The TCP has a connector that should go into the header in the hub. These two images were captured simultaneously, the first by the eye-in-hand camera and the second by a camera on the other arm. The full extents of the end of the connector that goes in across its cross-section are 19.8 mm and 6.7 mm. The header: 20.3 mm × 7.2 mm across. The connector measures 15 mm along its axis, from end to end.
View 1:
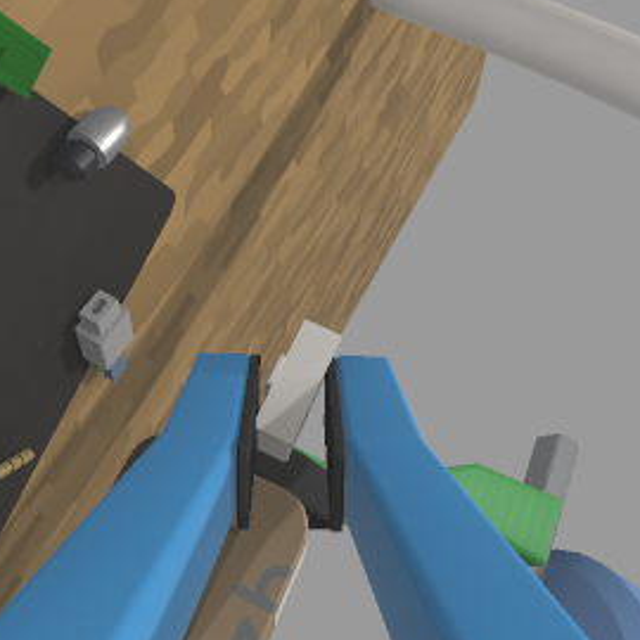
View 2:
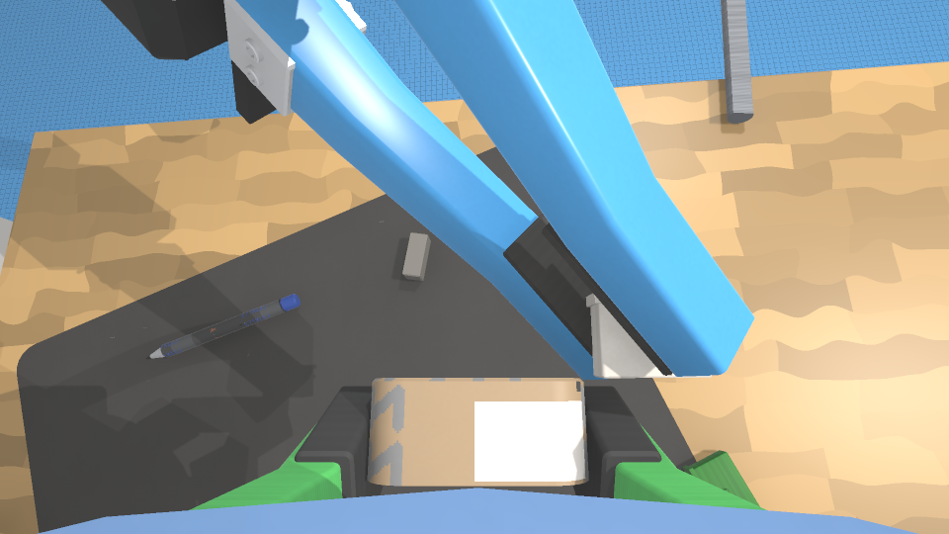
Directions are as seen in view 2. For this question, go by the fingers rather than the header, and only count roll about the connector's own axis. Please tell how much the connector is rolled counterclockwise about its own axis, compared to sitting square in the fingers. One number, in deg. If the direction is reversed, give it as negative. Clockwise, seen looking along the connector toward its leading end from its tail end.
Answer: -23.7
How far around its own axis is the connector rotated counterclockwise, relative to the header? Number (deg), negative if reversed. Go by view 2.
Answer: 0.5
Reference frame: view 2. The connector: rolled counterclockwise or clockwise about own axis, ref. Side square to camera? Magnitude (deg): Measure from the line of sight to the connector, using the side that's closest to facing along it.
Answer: counterclockwise, 20.7°
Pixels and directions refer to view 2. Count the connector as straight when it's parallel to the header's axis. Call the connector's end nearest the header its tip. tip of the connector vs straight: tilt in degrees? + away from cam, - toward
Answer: +4.1°
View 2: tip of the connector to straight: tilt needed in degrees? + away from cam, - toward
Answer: -4.1°
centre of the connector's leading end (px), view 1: (292, 406)
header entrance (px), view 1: (193, 578)
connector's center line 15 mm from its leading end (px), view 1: (298, 379)
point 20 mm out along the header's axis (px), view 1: (180, 555)
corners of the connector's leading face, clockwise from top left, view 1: (297, 354), (329, 369), (286, 463), (252, 447)
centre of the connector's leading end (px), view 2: (650, 377)
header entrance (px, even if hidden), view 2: (469, 379)
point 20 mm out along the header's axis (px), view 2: (470, 277)
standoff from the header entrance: 0.4 mm
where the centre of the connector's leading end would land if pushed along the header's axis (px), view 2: (651, 379)
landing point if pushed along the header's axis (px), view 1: (292, 407)
